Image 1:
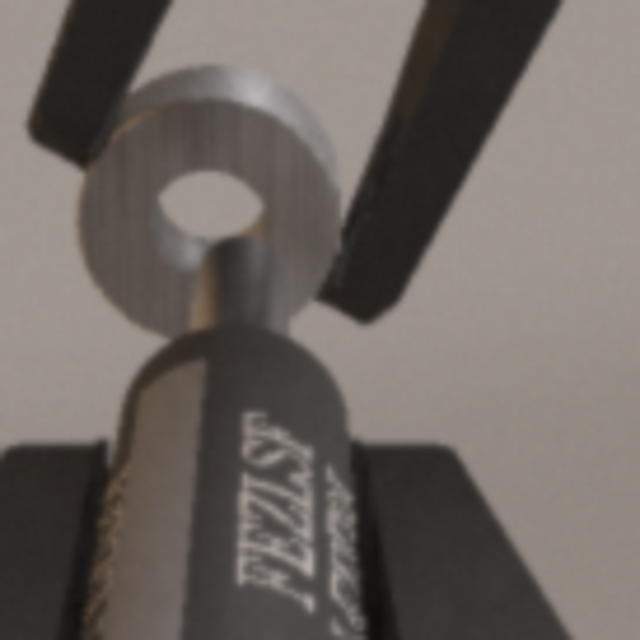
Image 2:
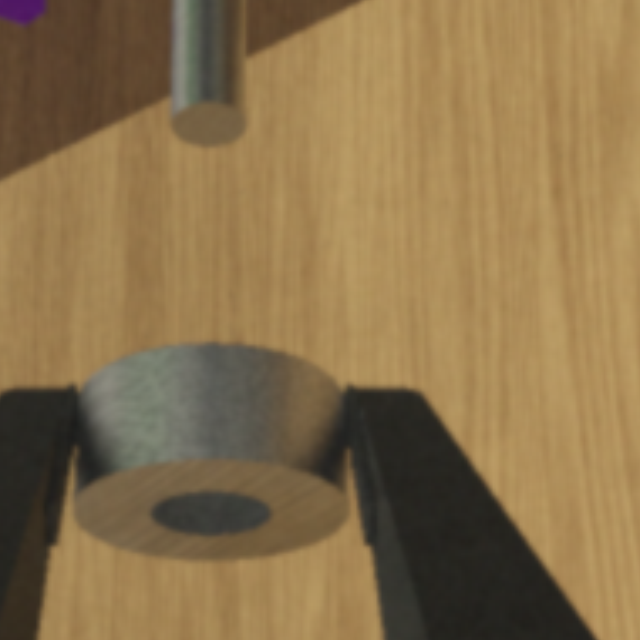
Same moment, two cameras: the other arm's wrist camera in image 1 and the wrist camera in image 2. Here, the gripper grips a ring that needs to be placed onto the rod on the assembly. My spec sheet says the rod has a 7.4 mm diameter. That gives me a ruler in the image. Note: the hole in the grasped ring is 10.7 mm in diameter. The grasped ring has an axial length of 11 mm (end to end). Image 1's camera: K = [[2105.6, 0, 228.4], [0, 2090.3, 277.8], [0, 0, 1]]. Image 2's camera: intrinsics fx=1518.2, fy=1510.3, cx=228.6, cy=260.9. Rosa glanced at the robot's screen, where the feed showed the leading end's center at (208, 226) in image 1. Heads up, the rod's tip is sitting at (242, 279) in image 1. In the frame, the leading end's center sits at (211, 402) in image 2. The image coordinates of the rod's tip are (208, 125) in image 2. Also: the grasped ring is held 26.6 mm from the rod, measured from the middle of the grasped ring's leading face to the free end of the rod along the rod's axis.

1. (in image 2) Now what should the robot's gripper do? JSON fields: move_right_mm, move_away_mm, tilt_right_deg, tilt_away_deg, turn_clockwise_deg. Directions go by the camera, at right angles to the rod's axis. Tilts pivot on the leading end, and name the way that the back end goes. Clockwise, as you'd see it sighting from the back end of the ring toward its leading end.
{"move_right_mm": -0.3, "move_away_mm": -6.7, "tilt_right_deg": 0, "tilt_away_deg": 0, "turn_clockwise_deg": 0}
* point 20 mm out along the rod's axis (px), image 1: (247, 194)
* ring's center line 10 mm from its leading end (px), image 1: (212, 189)
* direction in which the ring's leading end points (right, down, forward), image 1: [-0.03, 0.38, -0.93]
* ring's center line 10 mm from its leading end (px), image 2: (211, 504)
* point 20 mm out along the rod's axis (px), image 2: (208, 304)
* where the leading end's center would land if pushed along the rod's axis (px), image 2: (211, 163)
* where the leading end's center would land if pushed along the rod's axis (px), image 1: (196, 343)
